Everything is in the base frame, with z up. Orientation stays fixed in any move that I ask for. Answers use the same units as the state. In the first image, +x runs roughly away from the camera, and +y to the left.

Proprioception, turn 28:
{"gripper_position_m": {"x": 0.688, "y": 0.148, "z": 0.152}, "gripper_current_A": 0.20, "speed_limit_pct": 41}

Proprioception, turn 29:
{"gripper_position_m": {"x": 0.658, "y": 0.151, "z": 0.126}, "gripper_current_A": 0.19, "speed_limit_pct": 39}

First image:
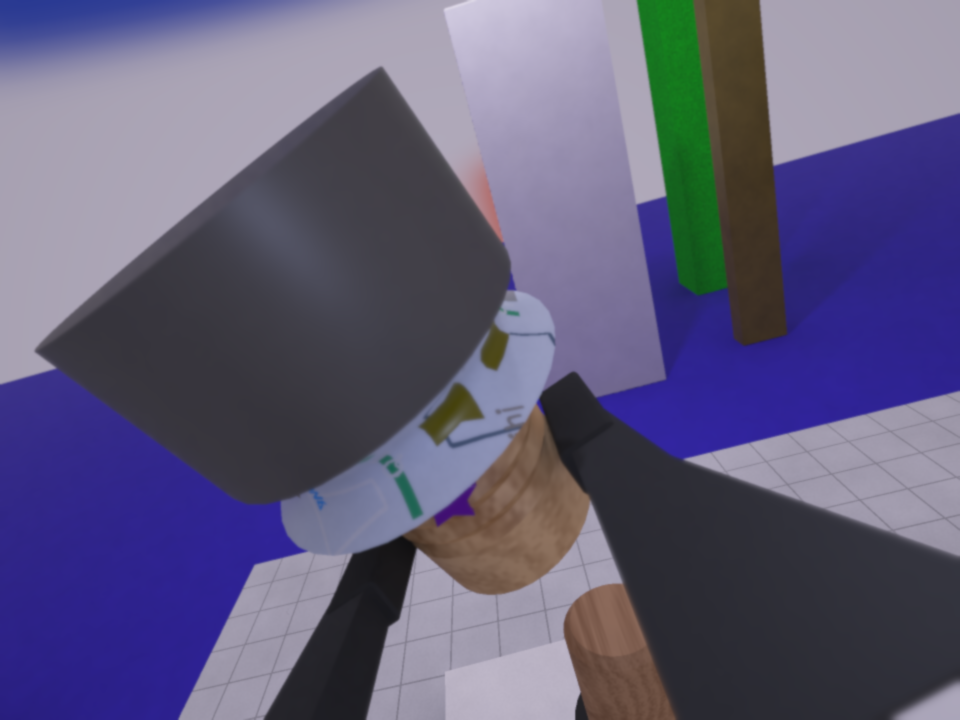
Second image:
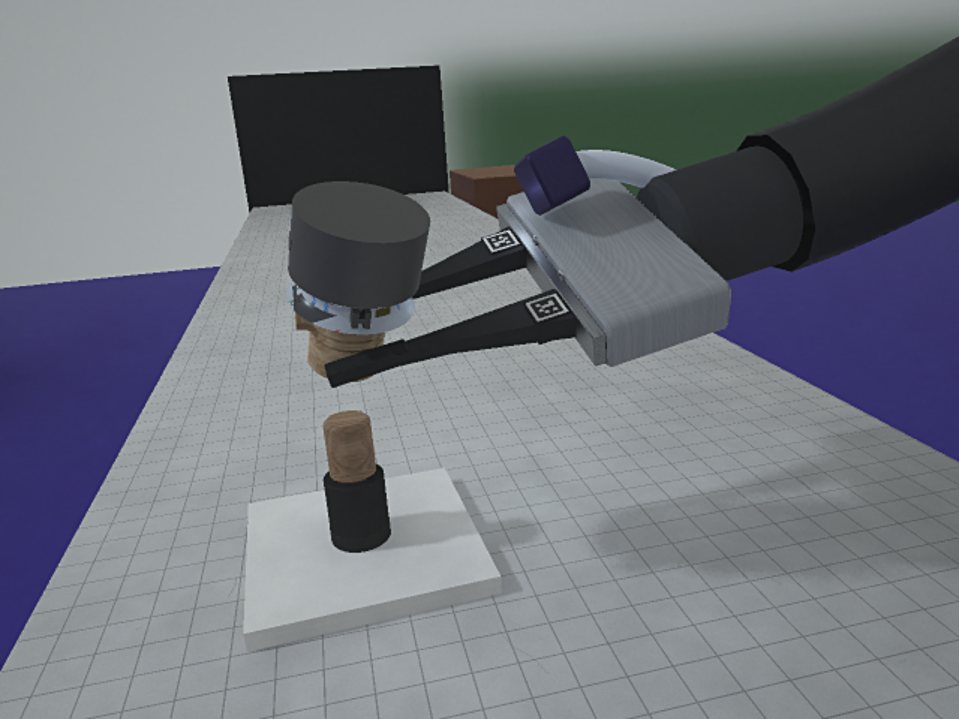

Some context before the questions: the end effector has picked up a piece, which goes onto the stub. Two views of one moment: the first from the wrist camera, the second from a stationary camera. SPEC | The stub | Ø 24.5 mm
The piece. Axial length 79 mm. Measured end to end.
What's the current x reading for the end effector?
0.658 m
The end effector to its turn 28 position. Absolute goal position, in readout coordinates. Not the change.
{"x": 0.688, "y": 0.148, "z": 0.152}
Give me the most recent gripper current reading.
0.19 A
